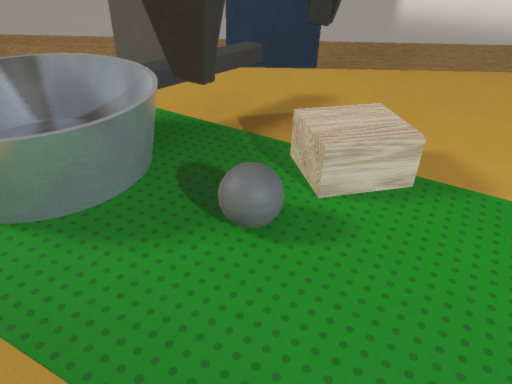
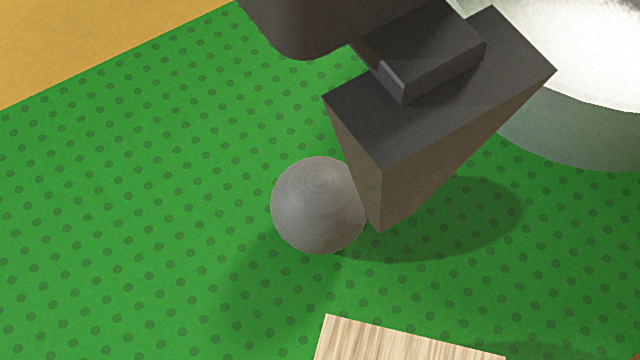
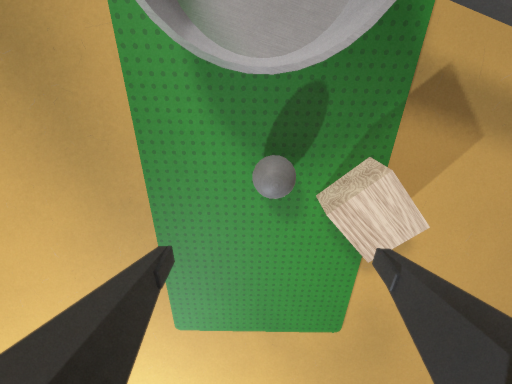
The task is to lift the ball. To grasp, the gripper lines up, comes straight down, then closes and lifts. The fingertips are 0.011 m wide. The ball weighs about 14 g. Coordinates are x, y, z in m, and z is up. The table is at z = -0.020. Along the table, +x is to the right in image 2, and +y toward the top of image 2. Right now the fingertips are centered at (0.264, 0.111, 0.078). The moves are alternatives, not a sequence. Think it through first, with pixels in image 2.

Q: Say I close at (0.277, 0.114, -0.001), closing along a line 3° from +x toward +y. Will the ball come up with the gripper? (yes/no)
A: Open fingertips: (177, 208) and (460, 194)
Their height above the table: 0.019 m
Way in: clear.
The fingers overlap it by 0.017 m from their tips.
Width at the pads: 0.035 m
Once gripped, the pads press on it about 10° from head-on.
Weight: about 14 g
Center of mass: (319, 205), 0.001 m horizontally from the middle of where it's gripped
The pads can hold that.
Answer: yes

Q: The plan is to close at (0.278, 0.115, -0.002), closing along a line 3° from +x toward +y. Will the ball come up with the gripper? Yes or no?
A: Open fingertips: (183, 208) and (464, 193)
Their height above the table: 0.018 m
Way in: clear.
The fingers overlap it by 0.018 m from their tips.
Width at the pads: 0.035 m
Once gripped, the pads press on it head-on.
Weight: about 14 g
Center of mass: (319, 205), 0.002 m horizontally from the middle of where it's gripped
The pads can hold that.
Answer: Yes

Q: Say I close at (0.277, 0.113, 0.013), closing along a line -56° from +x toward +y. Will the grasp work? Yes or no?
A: Open fingertips: (245, 85) and (410, 299)
Their height above the table: 0.033 m
Way in: clear.
The fingers overlap it by 0.003 m from their tips.
They meet a corner or a slope.
That's too steep for friction to hold.
Answer: No
